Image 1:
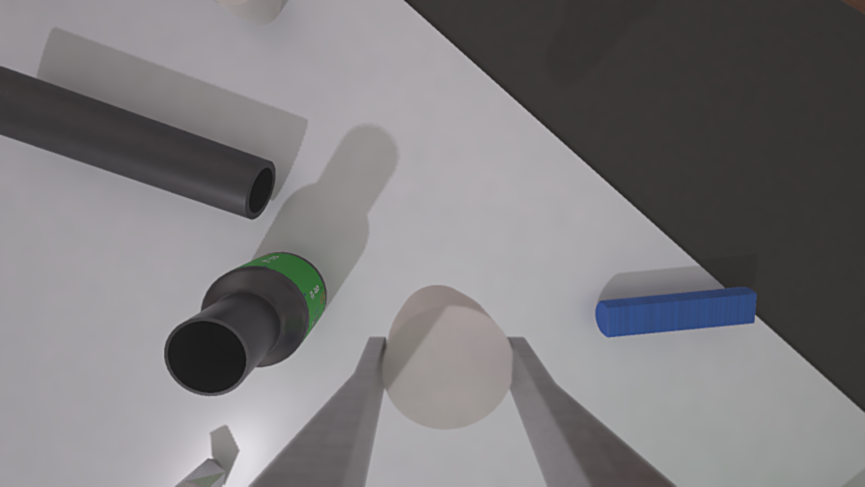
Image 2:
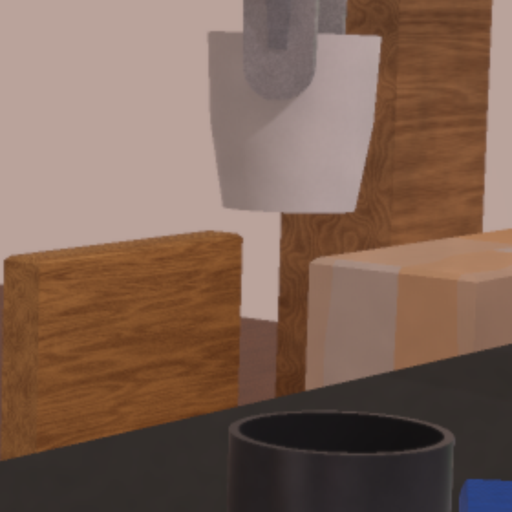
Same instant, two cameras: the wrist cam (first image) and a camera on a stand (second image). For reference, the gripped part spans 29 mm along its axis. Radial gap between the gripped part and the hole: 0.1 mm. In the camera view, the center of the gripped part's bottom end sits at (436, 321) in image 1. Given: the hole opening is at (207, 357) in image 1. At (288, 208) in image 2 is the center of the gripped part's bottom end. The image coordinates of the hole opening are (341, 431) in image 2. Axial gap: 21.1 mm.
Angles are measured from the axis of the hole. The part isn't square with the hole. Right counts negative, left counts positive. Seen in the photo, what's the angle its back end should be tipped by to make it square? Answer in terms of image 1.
2°
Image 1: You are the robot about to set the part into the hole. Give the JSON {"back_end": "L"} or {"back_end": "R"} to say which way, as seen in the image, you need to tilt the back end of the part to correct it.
{"back_end": "L"}
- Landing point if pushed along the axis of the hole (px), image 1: (433, 298)
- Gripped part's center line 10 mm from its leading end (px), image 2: (290, 148)
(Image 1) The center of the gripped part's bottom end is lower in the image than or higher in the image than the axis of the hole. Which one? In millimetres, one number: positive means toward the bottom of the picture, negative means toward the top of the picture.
-21
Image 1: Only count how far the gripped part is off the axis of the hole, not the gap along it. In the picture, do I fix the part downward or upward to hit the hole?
Fix it downward in the picture.
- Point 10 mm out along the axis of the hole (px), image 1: (189, 371)
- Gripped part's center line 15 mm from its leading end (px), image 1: (442, 342)
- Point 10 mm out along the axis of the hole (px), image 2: (343, 357)
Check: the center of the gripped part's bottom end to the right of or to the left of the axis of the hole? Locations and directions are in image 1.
Right
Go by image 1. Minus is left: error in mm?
80 mm
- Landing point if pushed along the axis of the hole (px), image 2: (284, 334)
